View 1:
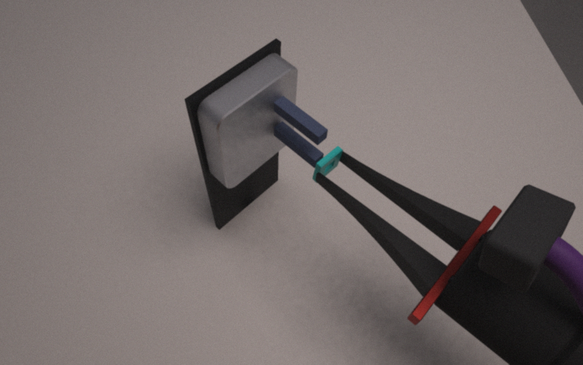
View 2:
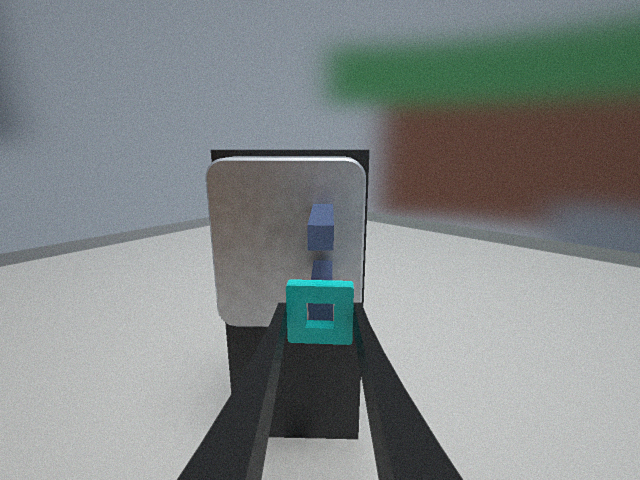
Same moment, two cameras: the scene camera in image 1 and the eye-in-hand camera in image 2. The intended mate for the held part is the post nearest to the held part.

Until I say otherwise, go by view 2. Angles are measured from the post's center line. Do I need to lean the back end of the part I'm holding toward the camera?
Yes.

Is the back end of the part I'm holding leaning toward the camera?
No.

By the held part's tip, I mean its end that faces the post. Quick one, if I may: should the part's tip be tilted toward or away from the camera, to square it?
Away

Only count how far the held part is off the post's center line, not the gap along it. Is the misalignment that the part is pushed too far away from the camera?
No

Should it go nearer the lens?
No

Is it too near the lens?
Yes
